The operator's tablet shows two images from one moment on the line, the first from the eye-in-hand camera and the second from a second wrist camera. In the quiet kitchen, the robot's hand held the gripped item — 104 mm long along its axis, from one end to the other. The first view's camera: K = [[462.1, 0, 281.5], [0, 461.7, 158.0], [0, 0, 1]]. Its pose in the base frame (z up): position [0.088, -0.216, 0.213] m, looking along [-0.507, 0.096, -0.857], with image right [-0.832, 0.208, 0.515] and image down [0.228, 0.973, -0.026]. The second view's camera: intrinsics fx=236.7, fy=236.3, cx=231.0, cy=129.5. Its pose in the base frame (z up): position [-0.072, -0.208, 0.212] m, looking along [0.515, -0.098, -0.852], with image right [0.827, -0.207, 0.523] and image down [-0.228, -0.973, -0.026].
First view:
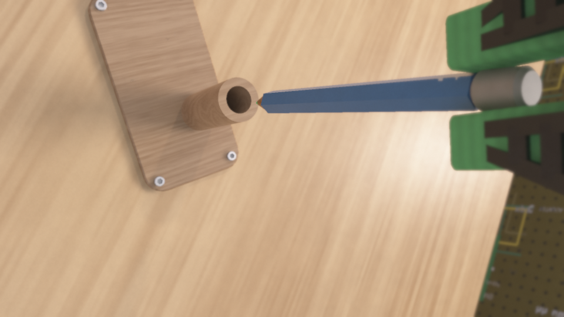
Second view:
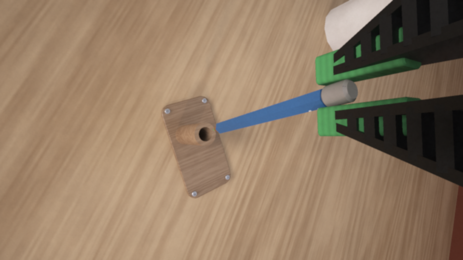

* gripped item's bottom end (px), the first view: [257, 102]
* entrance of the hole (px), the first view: [239, 99]
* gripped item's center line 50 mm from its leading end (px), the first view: [341, 98]
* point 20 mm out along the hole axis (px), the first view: [263, 92]
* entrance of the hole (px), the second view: [205, 134]
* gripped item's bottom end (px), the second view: [213, 129]
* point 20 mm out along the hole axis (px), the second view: [217, 133]
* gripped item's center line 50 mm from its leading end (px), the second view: [256, 117]
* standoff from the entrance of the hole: 14.6 mm
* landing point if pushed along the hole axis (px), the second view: [204, 130]
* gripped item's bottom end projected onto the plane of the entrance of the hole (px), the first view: [239, 107]
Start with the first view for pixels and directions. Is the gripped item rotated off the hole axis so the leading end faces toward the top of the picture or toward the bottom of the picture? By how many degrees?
up, 6 deg
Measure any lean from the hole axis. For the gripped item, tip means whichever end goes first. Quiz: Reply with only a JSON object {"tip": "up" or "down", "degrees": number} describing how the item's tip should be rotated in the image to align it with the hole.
{"tip": "down", "degrees": 6}
